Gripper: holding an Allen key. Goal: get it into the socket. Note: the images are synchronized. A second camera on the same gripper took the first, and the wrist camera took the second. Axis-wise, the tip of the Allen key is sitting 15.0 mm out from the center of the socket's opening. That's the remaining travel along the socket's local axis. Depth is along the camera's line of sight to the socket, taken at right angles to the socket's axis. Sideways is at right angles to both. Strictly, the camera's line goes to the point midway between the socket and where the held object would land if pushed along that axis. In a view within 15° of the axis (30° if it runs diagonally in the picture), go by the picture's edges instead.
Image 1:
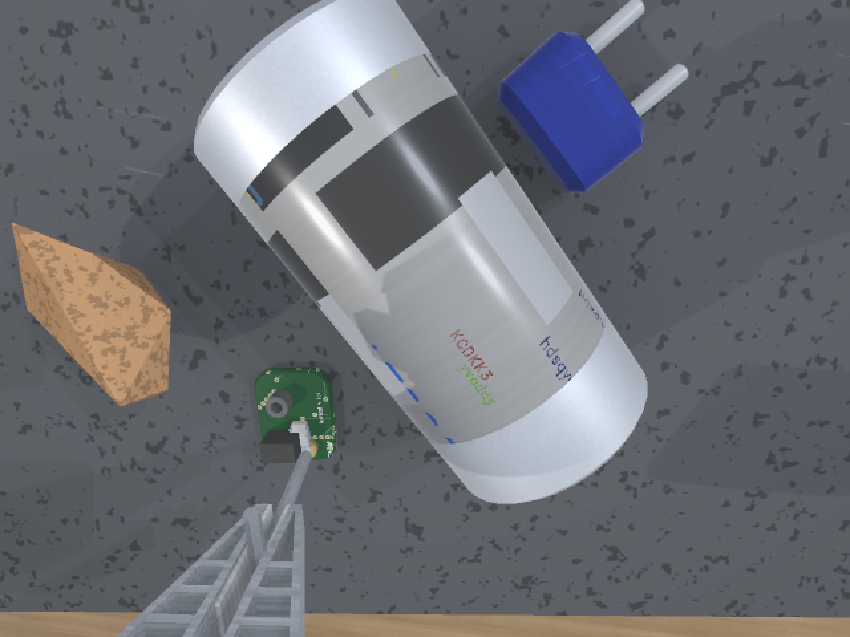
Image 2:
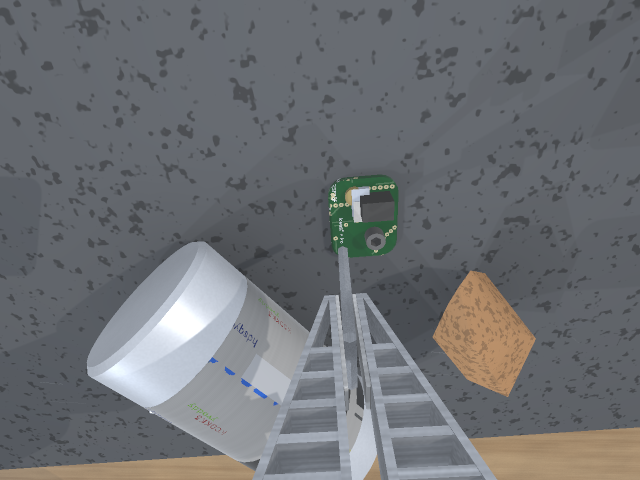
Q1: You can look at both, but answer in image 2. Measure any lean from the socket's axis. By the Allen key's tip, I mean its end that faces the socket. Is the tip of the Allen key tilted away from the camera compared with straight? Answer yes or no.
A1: yes
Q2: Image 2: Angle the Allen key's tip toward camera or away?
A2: toward
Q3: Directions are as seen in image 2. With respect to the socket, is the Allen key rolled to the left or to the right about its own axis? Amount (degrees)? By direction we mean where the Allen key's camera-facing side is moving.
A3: Can't tell exactly from this view: somewhere between 21 degrees left and 9 degrees right. A closer look or another angle would help.
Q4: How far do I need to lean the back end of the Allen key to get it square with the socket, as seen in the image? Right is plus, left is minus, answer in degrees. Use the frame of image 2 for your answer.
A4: 2°
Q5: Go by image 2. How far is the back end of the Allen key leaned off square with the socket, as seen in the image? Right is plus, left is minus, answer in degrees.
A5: -2°
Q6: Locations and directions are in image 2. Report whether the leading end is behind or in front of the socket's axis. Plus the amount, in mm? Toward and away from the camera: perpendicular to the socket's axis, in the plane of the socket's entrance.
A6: in front, 9.3 mm
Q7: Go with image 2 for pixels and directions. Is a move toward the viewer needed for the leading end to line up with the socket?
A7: no
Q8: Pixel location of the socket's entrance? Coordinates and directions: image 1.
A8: (276, 407)
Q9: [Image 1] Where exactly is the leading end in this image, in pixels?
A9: (306, 454)
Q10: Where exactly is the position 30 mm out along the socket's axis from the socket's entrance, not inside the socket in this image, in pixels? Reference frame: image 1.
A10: (236, 462)
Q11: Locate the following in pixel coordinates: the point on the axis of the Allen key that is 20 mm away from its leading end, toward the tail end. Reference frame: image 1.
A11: (287, 501)
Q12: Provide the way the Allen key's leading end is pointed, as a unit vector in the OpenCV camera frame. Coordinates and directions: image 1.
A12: [0.02, -0.31, 0.95]
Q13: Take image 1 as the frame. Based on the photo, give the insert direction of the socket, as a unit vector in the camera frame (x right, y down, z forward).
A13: [0.06, -0.29, 0.96]
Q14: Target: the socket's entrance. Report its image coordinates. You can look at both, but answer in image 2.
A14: (376, 242)
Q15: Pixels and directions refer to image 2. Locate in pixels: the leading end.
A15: (342, 250)
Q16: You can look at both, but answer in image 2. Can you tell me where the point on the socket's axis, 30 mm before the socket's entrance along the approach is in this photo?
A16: (391, 294)
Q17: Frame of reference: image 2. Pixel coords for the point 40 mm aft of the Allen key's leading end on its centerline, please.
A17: (349, 342)
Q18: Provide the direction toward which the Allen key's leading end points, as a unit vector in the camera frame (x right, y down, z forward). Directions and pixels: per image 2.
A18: [0.03, -0.49, 0.87]
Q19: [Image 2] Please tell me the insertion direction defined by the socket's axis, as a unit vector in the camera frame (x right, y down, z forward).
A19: [-0.01, -0.51, 0.86]
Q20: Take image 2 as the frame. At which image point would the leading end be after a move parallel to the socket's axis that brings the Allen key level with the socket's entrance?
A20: (339, 227)
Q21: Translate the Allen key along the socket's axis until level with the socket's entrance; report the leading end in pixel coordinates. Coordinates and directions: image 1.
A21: (319, 428)
